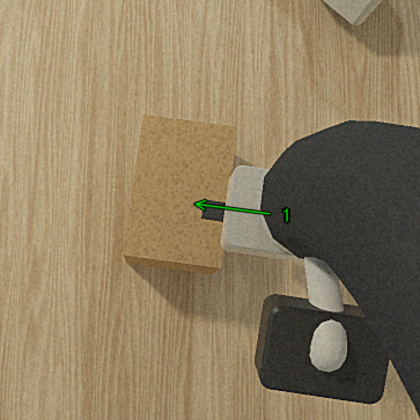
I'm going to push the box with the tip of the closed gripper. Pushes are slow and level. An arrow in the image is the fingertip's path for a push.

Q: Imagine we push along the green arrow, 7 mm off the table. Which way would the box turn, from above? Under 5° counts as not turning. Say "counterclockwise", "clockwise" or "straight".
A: straight
